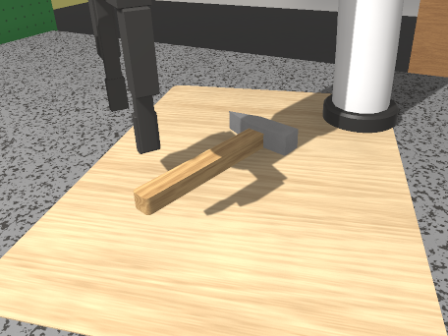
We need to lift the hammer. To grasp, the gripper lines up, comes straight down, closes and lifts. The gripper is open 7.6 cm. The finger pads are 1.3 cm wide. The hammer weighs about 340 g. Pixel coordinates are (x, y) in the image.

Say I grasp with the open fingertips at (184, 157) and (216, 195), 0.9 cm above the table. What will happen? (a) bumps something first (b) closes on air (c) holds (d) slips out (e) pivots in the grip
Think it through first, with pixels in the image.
Way in: clear.
The fingers overlap it by 0.9 cm from their tips.
Width at the pads: 2.8 cm
Once gripped, the pads press on it about 10° from head-on.
Weight: about 340 g
Center of mass: (259, 135), 9.4 cm horizontally from the middle of where it's gripped
That's more twist than the pads can resist.
Answer: e
